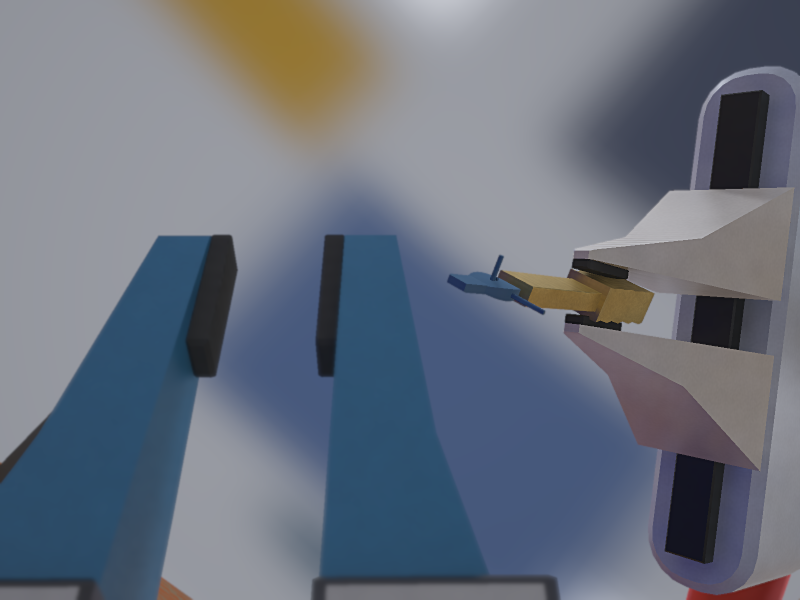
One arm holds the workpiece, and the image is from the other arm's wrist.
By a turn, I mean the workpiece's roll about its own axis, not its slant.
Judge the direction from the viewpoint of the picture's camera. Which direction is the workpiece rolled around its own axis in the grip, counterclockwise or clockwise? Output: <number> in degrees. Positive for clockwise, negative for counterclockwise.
20
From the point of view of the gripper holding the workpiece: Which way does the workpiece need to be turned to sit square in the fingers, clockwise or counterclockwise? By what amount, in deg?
20° clockwise
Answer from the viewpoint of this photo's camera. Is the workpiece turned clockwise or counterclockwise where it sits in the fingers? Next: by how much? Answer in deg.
20° clockwise
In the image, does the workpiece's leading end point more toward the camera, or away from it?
toward
